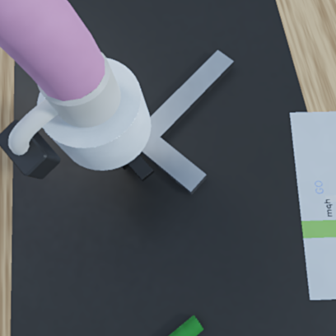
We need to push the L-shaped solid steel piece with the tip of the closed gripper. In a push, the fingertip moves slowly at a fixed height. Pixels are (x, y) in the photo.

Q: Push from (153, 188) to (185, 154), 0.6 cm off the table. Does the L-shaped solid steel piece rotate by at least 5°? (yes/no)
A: yes
